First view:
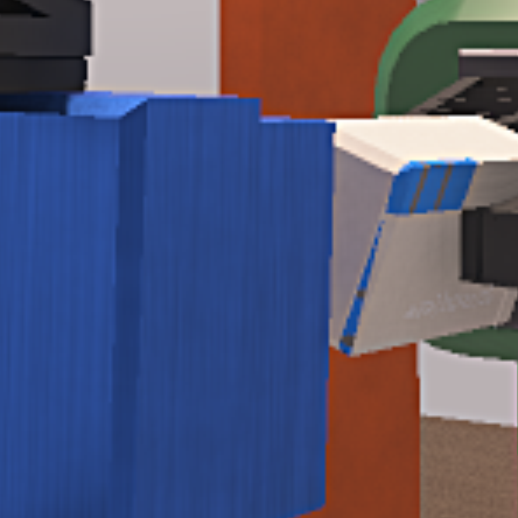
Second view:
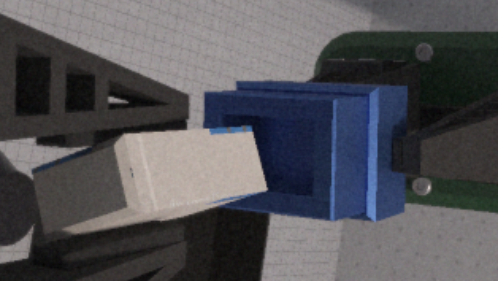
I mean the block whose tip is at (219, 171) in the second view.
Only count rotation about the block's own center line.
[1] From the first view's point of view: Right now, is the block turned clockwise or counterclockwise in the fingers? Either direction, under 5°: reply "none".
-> clockwise
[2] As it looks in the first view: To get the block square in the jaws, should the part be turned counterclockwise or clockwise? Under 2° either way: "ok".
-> counterclockwise
